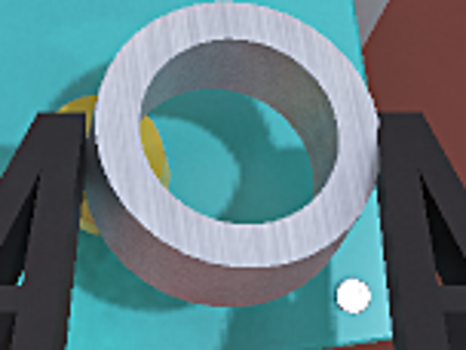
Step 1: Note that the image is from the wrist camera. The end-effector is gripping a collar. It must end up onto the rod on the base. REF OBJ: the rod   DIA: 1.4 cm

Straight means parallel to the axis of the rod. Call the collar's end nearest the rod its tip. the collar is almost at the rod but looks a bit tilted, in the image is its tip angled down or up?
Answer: its tip is angled down.
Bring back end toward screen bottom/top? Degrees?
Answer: Toward screen bottom, 18°
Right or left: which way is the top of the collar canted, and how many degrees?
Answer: Right, 11 degrees
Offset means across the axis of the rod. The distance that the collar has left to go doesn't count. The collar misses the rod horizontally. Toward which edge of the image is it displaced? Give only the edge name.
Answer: right
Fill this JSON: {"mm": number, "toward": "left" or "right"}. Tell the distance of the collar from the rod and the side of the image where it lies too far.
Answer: {"mm": 13, "toward": "right"}
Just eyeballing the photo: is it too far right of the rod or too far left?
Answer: It's too far right.
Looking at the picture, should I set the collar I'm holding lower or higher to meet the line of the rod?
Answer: higher
